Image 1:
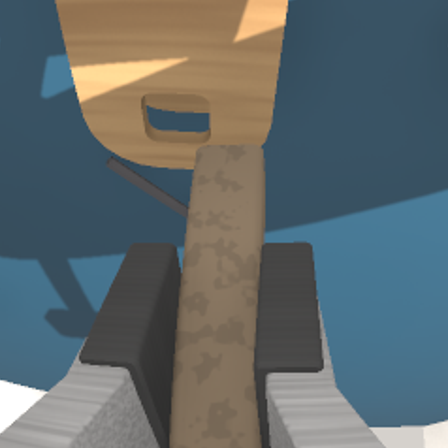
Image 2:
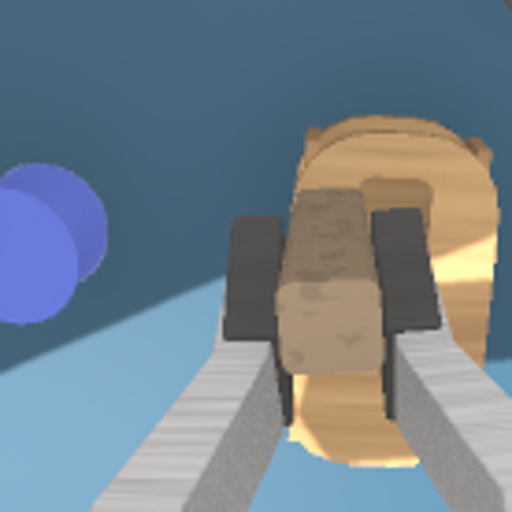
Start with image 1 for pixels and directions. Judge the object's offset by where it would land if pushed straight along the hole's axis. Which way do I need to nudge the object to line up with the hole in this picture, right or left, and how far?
Left, 13 mm

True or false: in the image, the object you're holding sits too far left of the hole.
False

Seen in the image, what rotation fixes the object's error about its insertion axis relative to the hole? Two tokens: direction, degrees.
clockwise 7

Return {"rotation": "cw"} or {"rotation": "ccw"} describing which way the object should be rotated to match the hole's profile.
{"rotation": "cw"}

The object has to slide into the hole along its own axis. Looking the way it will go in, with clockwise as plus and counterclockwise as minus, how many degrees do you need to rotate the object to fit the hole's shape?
+7°
